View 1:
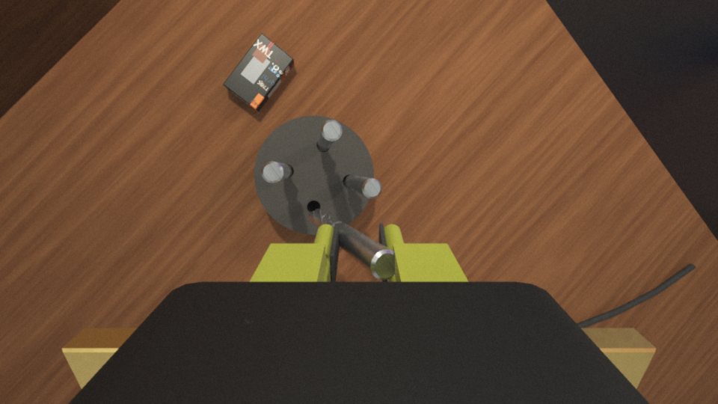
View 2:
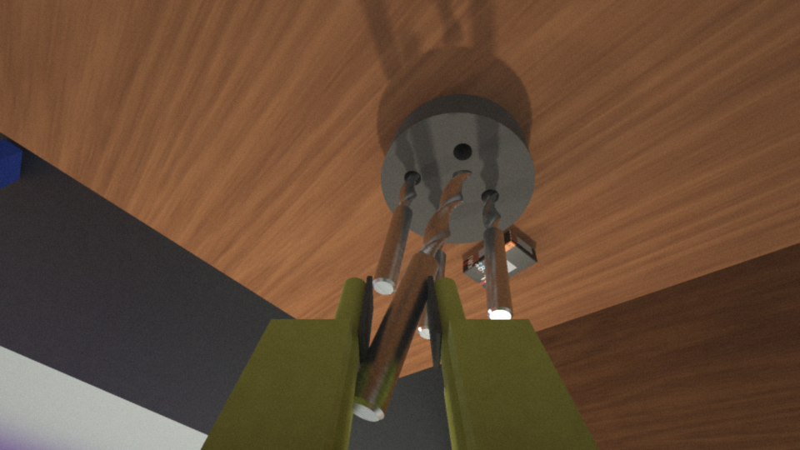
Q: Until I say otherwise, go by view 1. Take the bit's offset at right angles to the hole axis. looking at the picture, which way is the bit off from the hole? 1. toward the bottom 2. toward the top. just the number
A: 1
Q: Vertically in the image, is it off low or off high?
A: Low
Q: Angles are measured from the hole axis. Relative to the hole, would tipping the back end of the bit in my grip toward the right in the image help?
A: No
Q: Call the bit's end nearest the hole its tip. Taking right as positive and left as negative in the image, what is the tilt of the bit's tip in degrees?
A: -10°
